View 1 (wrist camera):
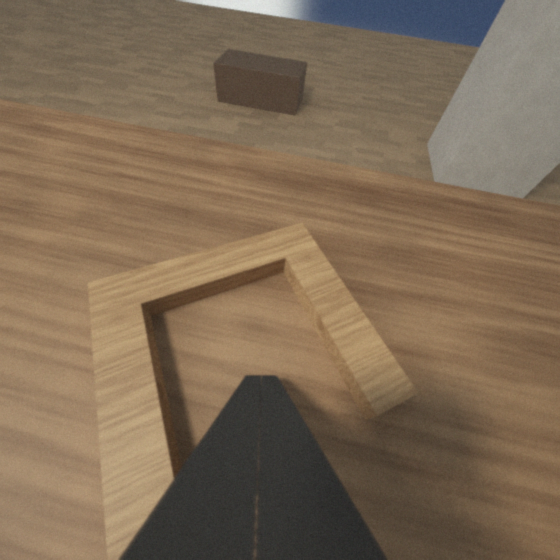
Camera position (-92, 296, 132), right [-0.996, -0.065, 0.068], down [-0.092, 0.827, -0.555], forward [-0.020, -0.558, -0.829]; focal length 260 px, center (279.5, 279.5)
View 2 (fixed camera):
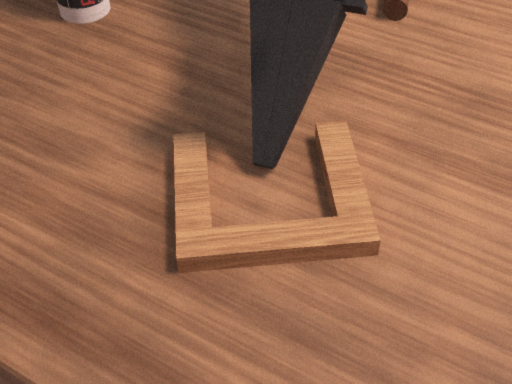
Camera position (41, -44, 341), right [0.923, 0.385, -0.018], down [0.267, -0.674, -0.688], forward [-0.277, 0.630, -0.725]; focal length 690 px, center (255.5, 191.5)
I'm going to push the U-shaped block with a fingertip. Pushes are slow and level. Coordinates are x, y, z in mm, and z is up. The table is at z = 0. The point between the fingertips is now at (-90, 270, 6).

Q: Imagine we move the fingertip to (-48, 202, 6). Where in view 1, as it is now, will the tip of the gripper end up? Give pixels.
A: (202, 260)

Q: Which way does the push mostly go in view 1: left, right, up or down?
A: up

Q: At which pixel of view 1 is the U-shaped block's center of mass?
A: (233, 319)

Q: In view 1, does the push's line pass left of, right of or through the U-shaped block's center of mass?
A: Through it

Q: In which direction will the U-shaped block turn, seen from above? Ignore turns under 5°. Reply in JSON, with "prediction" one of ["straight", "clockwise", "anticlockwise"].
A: {"prediction": "straight"}

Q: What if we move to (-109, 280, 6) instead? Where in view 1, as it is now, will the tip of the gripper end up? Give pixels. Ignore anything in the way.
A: (301, 412)

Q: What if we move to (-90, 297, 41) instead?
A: (251, 457)
